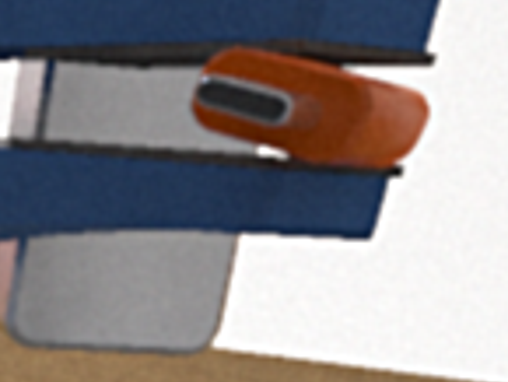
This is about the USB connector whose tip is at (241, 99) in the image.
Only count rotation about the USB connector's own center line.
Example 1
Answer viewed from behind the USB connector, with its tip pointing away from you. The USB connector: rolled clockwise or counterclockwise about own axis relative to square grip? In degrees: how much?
12° counterclockwise
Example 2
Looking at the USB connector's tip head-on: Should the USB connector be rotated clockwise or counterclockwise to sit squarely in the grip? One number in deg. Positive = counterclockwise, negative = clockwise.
+12
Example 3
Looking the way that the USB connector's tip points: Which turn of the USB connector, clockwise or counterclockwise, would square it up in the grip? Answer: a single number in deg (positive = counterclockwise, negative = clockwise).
-12
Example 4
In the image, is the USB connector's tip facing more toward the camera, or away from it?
toward
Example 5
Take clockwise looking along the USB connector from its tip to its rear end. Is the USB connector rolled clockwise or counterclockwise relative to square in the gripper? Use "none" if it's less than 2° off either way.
clockwise
